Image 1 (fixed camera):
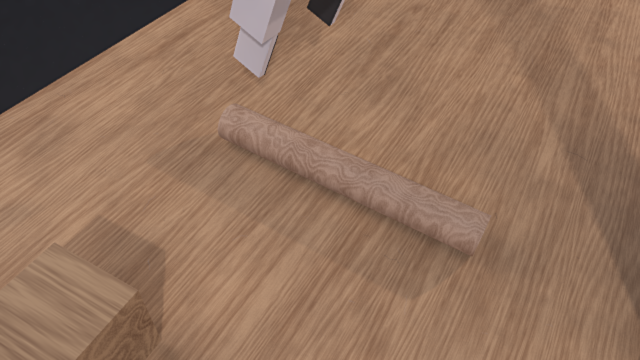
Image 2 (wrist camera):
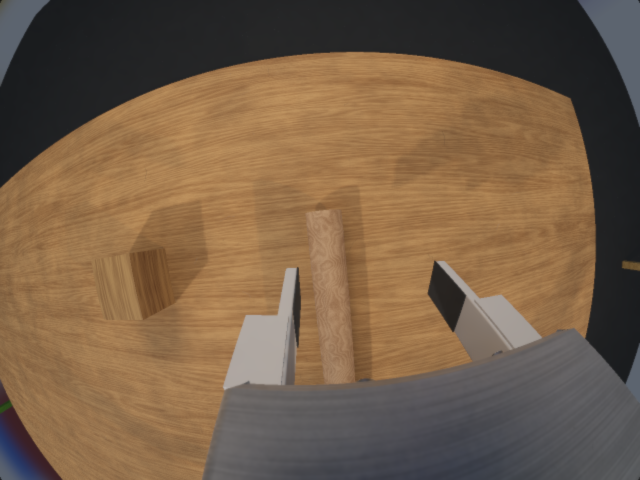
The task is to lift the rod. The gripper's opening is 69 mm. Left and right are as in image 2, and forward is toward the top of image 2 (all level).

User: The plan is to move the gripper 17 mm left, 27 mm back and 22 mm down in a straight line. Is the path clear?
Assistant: Yes
